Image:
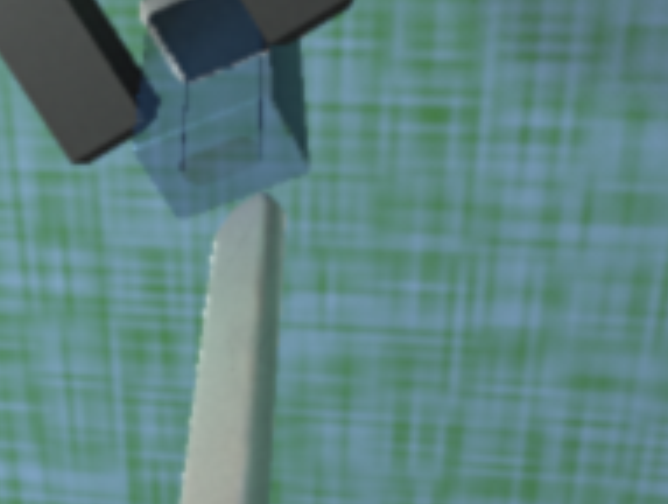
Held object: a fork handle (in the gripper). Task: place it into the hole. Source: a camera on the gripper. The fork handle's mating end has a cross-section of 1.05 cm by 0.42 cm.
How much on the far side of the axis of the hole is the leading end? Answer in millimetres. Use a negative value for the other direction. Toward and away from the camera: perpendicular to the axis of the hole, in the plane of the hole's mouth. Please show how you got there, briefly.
Leading end at (252, 207), hole at (221, 161)
Gap along the axis ≈ 15.0 mm
Pushed straight in, it lands at (251, 137)
Its miss has a component of 24.6 px to the near side
Scale that way ≈ 5.8 px/mm
Offset = 24.6 / 5.8 = 4.2 mm
So: -4.2
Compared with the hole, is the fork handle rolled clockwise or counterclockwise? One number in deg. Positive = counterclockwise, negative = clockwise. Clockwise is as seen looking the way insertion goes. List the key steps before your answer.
Across its leading end, its midline runs from (245, 201) to (258, 213)
Matched to the hole, that would run from (247, 200) to (256, 214)
So it's rolled about 16° counterclockwise
So: 16
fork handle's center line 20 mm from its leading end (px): (241, 318)
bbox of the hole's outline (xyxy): [180, 137, 262, 185]
